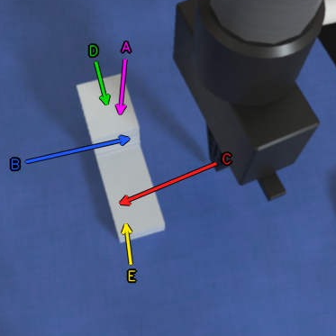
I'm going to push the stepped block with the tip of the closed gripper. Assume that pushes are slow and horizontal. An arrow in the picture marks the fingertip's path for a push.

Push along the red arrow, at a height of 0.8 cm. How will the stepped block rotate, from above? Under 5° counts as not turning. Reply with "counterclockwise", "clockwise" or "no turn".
clockwise
